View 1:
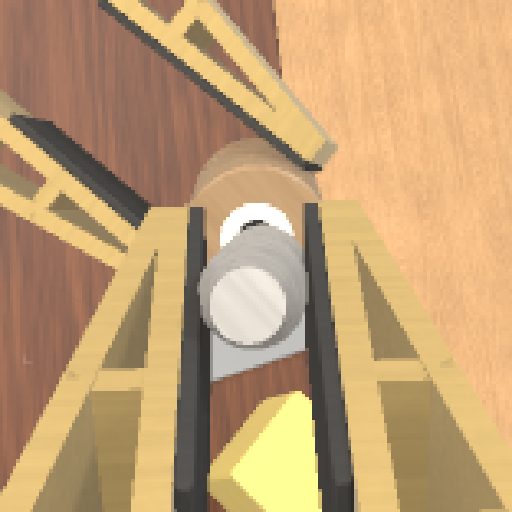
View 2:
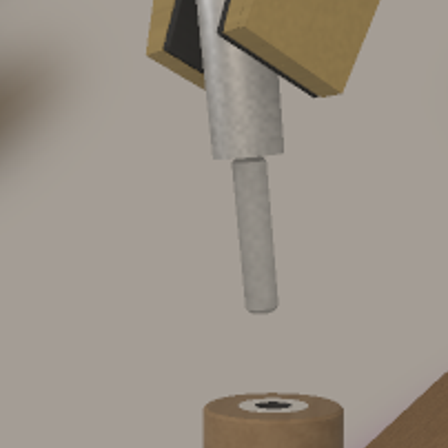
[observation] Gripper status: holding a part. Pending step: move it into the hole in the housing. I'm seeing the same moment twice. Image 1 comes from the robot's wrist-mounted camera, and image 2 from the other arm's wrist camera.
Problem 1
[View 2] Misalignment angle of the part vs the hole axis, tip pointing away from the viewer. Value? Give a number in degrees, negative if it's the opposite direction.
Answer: 7
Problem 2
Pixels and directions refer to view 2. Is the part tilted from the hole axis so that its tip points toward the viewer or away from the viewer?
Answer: away
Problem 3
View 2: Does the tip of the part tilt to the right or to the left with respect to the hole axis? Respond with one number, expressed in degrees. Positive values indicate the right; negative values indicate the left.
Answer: 5
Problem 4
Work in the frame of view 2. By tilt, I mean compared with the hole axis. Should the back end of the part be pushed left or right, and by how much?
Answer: Right, 5°
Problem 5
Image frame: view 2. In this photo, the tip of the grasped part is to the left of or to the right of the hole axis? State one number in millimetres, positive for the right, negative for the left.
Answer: -1.4
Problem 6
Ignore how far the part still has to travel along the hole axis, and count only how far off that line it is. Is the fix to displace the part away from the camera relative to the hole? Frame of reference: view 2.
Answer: No
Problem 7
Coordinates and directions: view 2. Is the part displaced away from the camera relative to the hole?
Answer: Yes
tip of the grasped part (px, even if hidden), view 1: (269, 254)
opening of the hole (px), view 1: (256, 239)
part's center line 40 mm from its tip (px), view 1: (252, 293)
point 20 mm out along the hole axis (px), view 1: (256, 279)
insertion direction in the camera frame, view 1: [0.01, -0.11, 0.99]
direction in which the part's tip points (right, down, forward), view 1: [0.05, 0.04, 1.00]
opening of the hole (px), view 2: (273, 405)
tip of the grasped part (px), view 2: (262, 311)
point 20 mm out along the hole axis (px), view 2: (274, 239)
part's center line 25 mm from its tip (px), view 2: (242, 90)
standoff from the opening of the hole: 11.5 mm
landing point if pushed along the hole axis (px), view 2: (262, 404)
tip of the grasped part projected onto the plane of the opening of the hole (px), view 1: (268, 233)
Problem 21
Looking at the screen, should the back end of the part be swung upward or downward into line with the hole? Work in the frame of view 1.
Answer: downward
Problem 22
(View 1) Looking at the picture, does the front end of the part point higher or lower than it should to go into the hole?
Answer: lower
